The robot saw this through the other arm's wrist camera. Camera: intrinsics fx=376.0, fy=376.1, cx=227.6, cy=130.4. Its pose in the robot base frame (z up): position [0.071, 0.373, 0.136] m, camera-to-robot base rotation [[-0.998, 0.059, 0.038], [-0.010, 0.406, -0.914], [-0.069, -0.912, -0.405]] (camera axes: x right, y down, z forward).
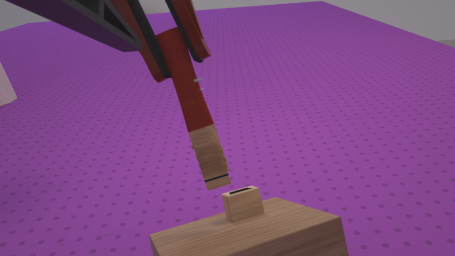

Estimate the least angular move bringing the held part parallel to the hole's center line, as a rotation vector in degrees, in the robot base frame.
[0, -6, -2]

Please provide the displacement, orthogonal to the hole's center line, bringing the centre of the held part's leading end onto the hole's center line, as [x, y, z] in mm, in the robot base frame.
[-7.3, -9.6, -2.6]

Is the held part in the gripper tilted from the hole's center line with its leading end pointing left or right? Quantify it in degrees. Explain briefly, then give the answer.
Leading end at (220, 186)
50 mm back along its center line: (183, 76)
If it were straight, that would be at (196, 73)
The difference has a component of 12.8 px left
At about 2.32 px/mm, that's 12.8 / 2.32 = 5.5 mm
Its back end leans asin(5.5 / 50) = 6° that way, so its leading end points right
Answer: 6° right

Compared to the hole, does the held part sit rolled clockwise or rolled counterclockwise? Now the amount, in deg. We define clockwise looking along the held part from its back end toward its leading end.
29° clockwise

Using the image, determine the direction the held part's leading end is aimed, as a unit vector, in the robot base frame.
[-0.26, 0.35, -0.90]

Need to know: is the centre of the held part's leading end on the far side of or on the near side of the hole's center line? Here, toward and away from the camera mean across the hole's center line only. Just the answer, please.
near side

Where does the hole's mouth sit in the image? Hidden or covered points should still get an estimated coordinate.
(239, 190)

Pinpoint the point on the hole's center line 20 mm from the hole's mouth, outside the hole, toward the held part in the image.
(230, 148)

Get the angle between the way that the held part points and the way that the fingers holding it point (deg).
7

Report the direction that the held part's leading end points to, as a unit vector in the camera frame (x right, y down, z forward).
[0.32, 0.95, 0.03]

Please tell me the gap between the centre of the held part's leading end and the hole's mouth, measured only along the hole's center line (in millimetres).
5.7

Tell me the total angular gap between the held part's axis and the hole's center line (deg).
6
